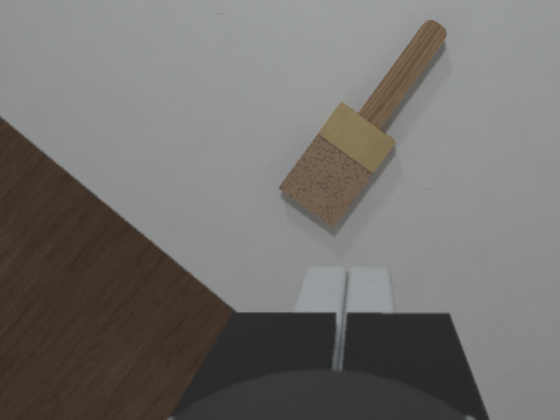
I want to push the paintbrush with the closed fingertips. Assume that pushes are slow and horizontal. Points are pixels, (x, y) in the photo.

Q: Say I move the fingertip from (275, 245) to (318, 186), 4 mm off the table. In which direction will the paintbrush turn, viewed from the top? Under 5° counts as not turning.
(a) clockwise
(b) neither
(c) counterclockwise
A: b
